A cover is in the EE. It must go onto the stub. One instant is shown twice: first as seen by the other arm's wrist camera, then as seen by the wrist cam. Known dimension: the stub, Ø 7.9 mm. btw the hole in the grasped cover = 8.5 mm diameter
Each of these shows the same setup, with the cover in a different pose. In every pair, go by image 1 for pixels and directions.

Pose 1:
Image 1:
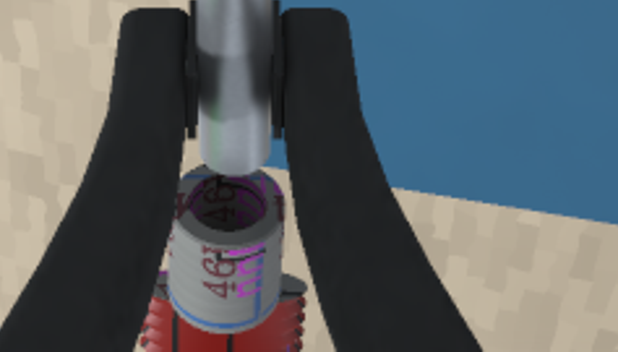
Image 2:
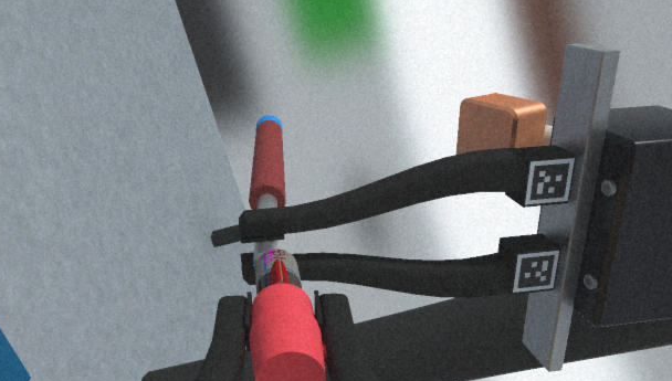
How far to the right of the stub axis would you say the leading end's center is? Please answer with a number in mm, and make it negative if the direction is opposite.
-1
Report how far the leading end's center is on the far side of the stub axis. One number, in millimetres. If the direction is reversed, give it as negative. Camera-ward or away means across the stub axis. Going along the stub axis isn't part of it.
-3
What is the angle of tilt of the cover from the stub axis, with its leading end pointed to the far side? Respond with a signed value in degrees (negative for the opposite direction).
3
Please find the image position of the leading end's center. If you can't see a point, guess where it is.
[227, 201]

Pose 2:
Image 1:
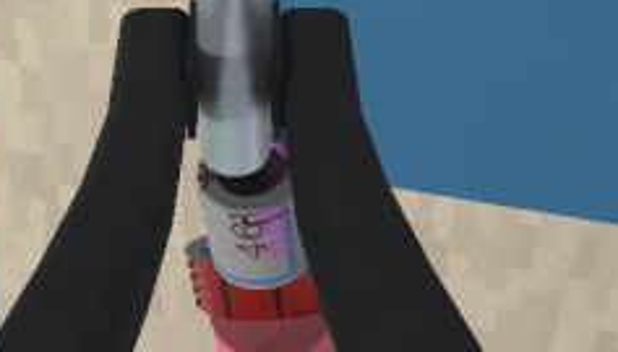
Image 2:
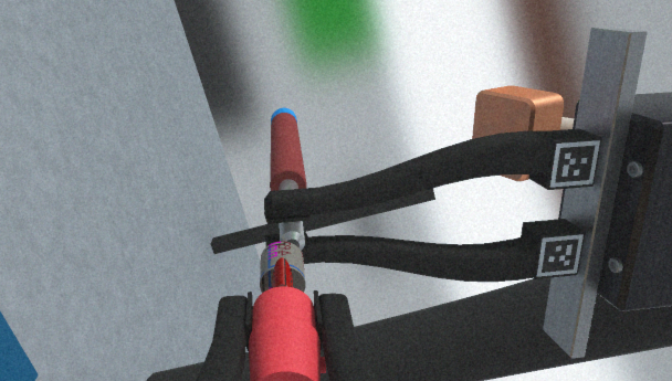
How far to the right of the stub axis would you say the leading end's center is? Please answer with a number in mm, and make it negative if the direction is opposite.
2
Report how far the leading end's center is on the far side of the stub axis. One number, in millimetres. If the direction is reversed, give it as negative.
3
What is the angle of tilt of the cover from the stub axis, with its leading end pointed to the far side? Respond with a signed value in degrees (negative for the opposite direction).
0
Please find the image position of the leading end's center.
[250, 167]

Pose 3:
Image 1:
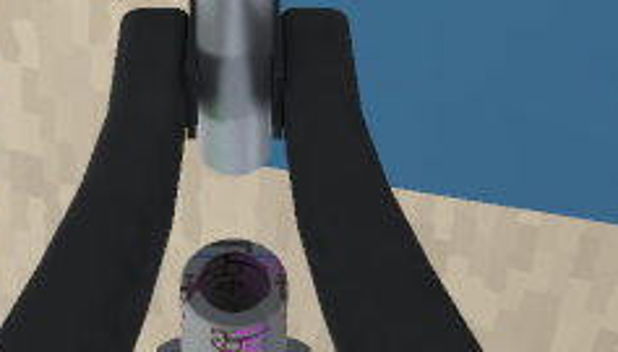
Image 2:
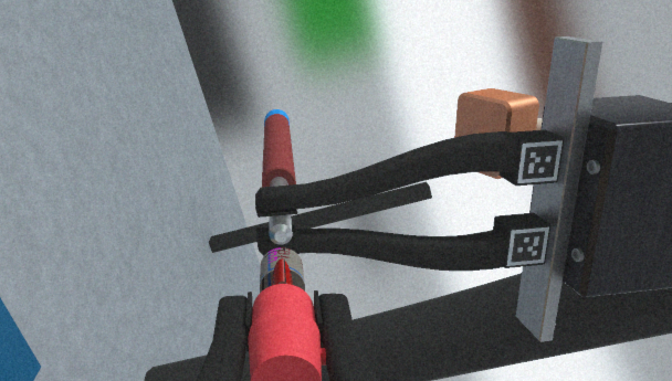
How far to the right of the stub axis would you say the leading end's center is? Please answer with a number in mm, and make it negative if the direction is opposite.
0
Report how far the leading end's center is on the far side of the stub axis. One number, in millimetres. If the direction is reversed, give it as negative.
0
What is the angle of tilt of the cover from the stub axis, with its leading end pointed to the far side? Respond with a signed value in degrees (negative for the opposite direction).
0
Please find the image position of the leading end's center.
[234, 281]

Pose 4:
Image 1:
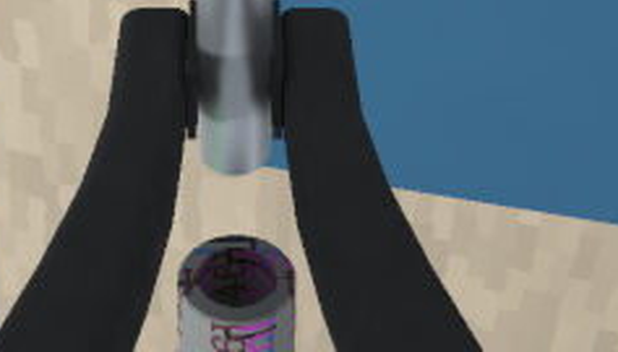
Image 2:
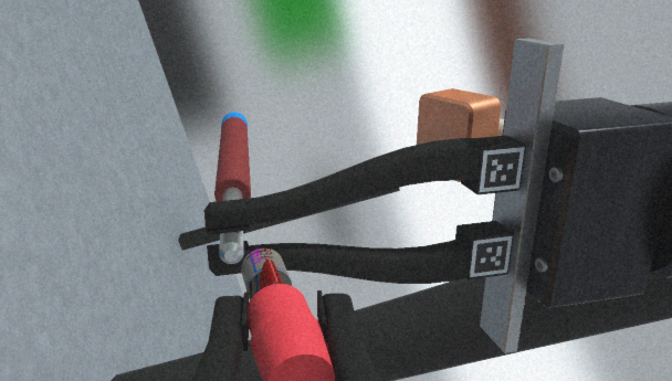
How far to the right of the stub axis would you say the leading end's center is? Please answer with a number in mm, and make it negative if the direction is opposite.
0
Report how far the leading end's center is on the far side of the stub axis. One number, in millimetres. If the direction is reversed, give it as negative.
-9
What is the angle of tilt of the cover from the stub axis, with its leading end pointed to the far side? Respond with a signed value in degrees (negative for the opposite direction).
7
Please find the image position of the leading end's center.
[236, 276]

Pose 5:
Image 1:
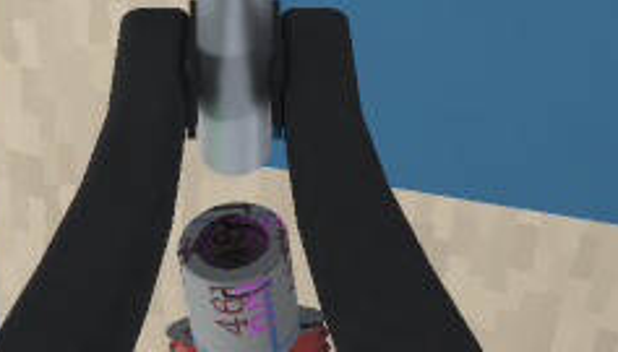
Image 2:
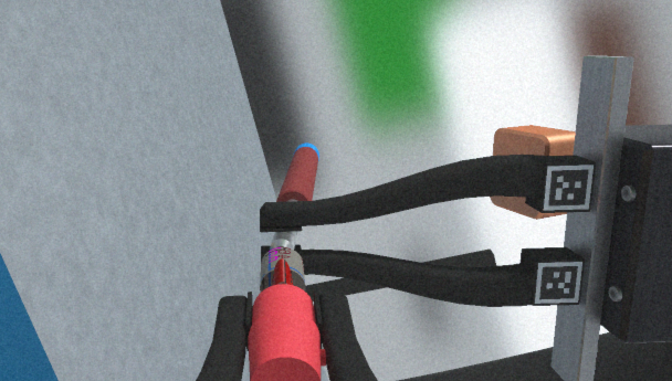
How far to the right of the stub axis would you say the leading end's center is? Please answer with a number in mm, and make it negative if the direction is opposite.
0
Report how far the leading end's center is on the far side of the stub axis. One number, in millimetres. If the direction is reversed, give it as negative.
-1
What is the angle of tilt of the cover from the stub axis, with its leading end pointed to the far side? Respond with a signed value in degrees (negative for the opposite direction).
6
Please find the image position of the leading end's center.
[232, 240]
